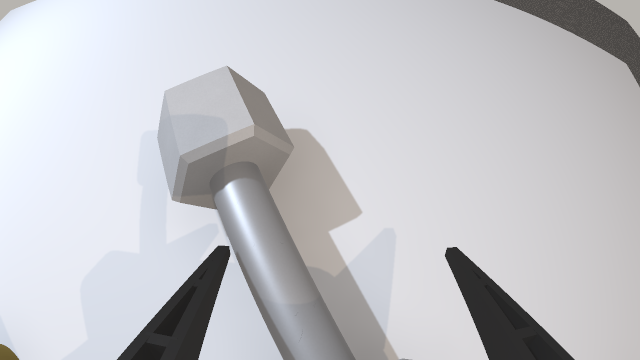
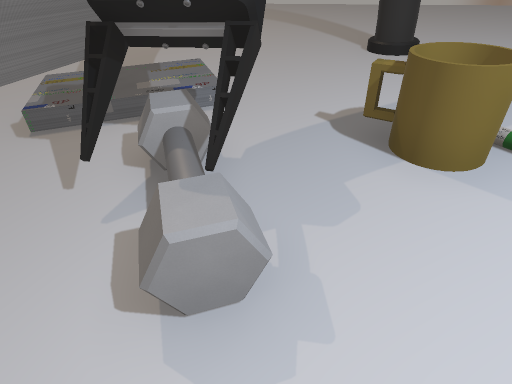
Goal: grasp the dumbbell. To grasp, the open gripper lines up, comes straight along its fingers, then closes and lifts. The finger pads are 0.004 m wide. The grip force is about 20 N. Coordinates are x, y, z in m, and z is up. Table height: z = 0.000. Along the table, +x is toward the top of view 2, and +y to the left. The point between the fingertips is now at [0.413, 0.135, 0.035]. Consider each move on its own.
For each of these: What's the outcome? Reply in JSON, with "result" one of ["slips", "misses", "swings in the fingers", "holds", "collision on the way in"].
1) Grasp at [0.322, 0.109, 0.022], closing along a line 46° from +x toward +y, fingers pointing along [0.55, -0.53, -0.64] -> {"result": "slips"}
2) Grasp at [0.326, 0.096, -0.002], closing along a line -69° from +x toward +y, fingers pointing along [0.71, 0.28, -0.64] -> {"result": "collision on the way in"}
